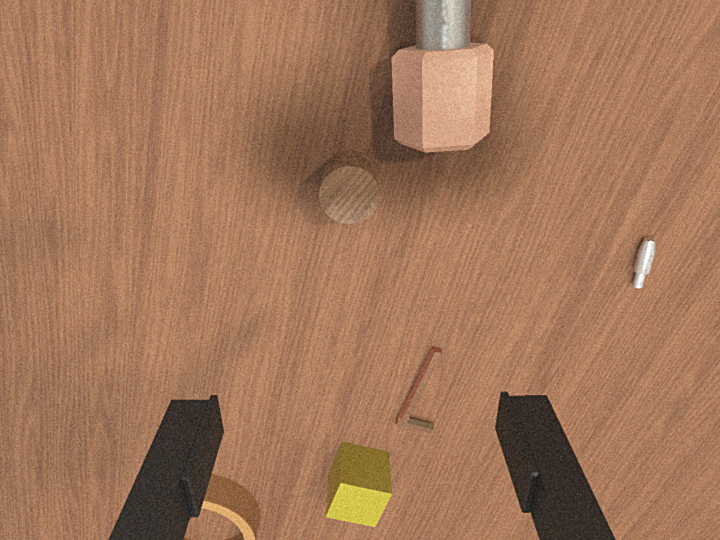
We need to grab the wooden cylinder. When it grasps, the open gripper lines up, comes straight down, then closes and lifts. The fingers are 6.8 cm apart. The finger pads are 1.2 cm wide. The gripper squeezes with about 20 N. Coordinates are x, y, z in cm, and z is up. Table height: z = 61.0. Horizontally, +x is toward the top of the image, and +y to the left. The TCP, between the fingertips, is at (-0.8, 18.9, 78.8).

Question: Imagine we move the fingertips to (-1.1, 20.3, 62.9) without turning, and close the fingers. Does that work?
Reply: Yes

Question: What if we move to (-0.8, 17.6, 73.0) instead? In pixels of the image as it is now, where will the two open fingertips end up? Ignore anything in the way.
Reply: (295, 292) and (492, 290)

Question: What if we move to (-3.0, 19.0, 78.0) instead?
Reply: (233, 452) and (477, 449)

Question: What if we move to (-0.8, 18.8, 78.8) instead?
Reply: (225, 412) and (500, 409)

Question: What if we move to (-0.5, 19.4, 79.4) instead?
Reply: (193, 421) and (484, 417)
